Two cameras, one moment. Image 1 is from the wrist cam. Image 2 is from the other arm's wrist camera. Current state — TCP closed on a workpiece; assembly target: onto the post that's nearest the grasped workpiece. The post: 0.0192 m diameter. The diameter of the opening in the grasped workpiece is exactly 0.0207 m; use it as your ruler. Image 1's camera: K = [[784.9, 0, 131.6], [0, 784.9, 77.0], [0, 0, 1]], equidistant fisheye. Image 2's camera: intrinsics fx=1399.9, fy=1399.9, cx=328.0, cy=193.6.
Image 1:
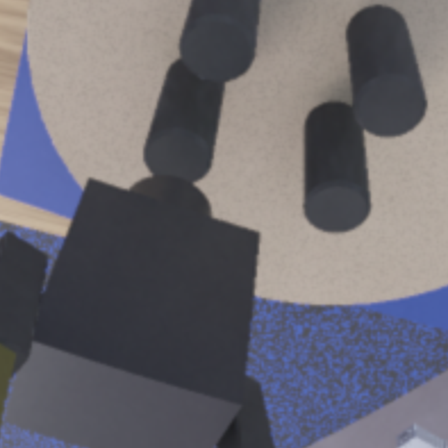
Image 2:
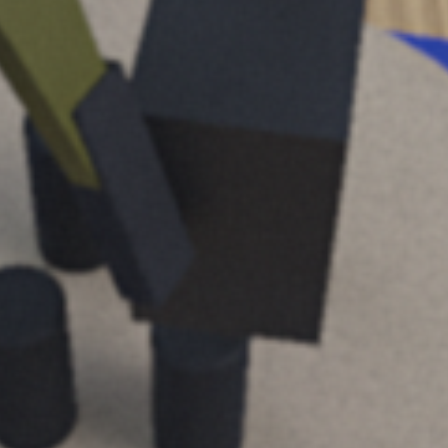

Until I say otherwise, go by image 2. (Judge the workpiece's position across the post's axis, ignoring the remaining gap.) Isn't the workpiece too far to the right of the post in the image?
Yes
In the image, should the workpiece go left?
Yes
